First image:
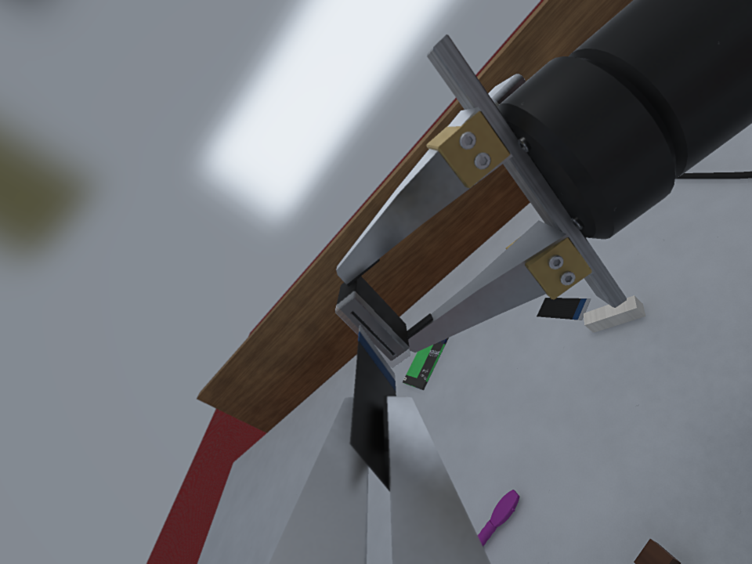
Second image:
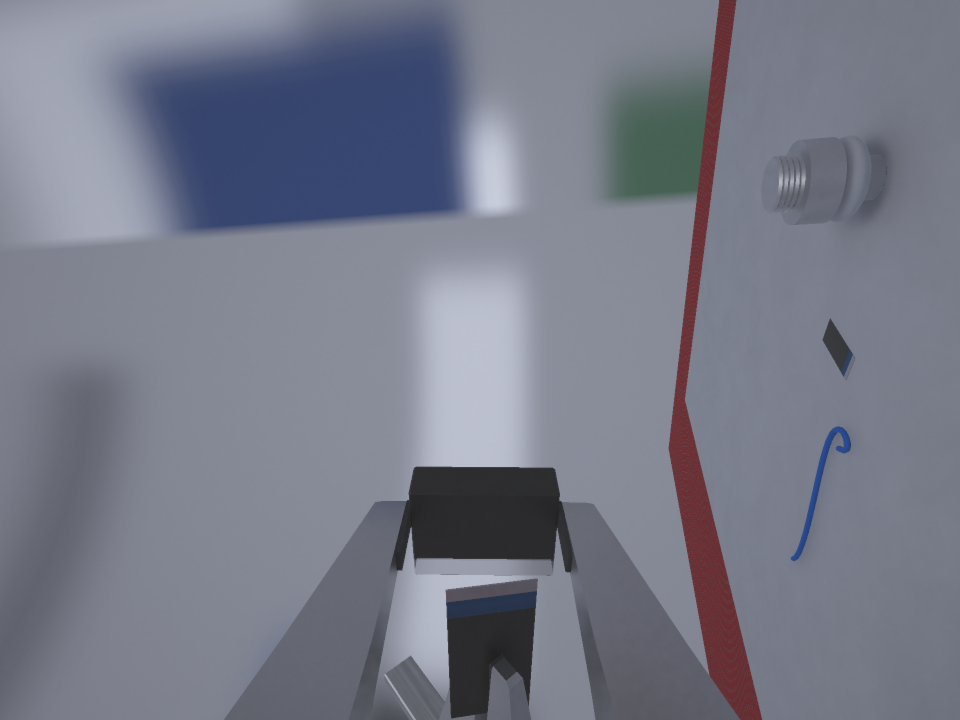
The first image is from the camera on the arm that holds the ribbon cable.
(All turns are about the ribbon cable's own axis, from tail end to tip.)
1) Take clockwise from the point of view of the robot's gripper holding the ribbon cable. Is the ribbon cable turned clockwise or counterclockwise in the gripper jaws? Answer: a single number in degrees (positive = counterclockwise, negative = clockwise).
31

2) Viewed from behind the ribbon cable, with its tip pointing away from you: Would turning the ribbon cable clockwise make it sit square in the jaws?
Yes

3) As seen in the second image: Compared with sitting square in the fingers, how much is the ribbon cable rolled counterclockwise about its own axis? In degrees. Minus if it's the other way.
-31
